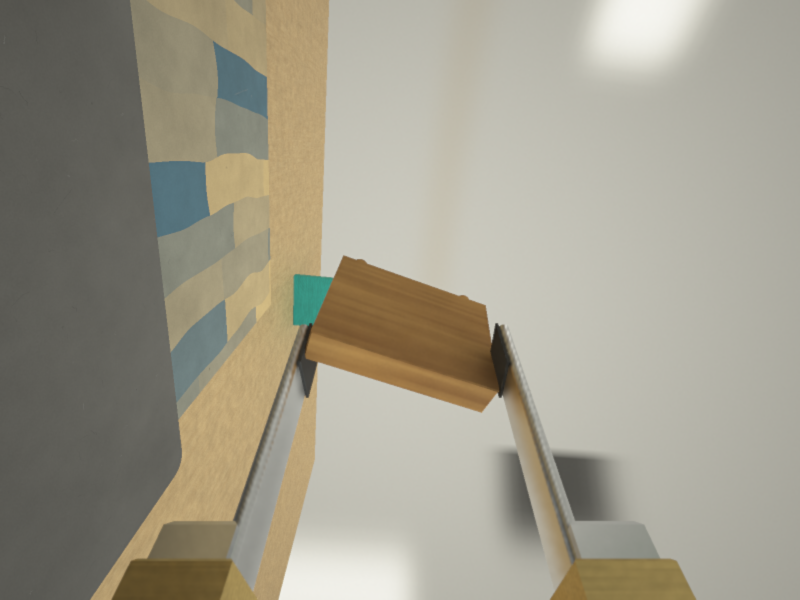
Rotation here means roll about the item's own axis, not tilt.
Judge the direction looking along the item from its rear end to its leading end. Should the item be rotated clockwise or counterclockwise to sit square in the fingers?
counterclockwise
